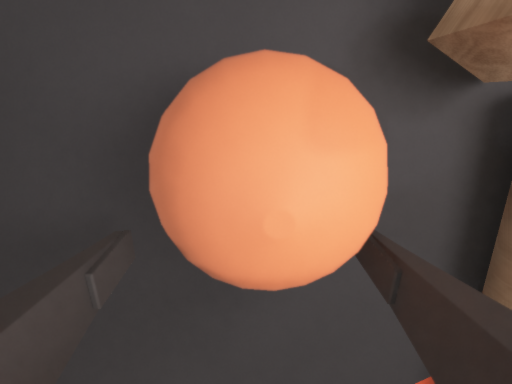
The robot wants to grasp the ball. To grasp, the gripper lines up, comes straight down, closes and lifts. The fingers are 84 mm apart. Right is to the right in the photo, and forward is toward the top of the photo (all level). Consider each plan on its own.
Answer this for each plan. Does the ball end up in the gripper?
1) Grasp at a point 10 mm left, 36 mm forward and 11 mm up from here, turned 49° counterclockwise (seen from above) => Yes.
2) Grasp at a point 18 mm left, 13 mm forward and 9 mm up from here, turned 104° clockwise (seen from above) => No.
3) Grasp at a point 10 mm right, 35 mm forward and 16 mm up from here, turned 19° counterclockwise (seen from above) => Yes.
